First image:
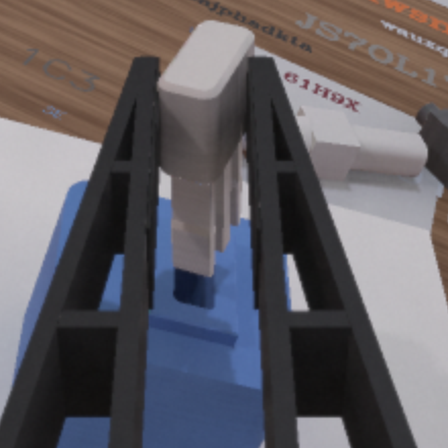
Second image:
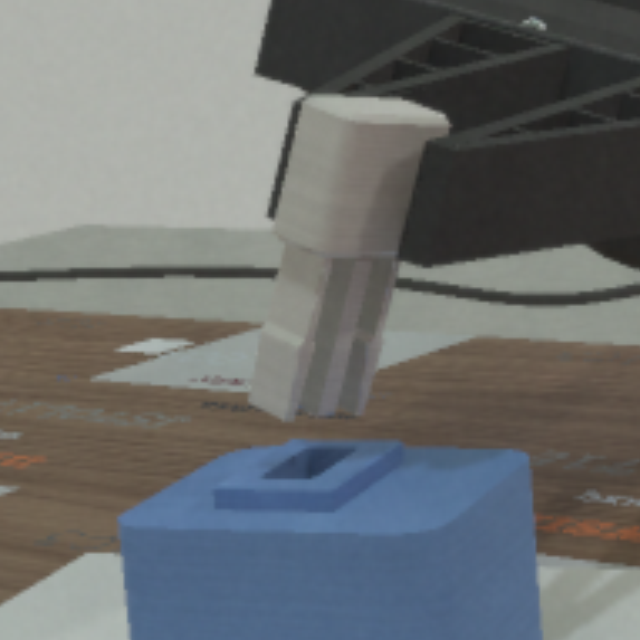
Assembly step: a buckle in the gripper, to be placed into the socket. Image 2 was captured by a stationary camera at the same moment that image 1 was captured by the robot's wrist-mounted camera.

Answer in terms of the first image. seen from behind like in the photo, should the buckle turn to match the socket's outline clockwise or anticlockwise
anticlockwise
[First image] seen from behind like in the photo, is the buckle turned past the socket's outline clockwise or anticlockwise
clockwise
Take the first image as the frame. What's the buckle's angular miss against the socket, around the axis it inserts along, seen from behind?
21 degrees clockwise
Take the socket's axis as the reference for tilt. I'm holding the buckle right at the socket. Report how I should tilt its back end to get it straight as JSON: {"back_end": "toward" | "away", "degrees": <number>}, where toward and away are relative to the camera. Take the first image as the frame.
{"back_end": "away", "degrees": 8}
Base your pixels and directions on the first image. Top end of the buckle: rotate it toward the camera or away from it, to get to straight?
Away
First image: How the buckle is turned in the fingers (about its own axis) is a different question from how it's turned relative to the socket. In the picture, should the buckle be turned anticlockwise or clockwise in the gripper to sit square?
anticlockwise
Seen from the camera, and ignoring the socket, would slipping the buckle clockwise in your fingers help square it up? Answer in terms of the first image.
No
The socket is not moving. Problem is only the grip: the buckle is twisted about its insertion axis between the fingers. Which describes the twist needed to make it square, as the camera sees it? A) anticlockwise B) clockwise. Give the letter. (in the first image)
A
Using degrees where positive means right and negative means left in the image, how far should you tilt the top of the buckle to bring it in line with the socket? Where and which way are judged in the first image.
17°
